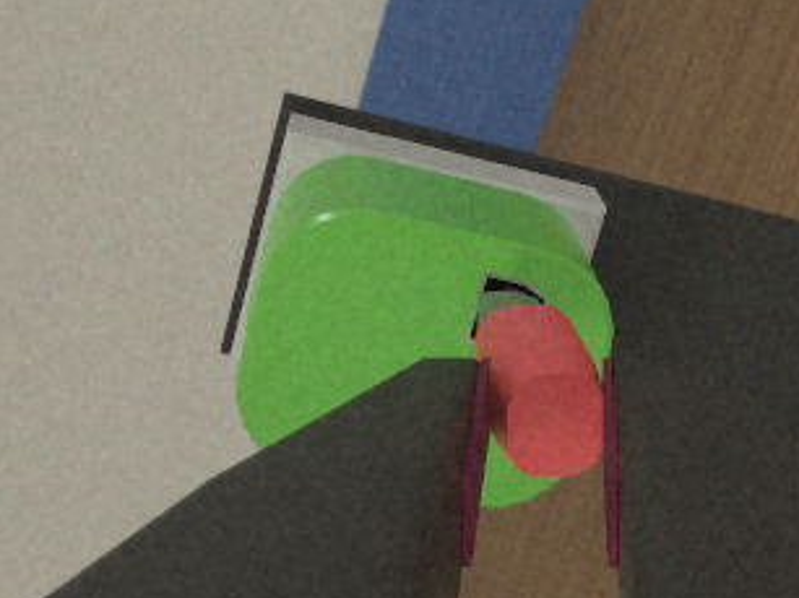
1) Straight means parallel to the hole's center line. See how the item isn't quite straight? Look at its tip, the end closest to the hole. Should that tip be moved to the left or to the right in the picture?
Right
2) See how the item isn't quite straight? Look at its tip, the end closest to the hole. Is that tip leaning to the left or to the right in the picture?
Left
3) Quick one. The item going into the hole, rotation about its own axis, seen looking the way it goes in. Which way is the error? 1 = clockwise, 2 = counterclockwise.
2
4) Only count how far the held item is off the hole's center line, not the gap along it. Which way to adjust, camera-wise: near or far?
Far.
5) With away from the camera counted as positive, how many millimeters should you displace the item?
1.9 mm
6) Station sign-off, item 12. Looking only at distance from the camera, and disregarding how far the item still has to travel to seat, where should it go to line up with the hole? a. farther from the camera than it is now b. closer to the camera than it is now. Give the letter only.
a
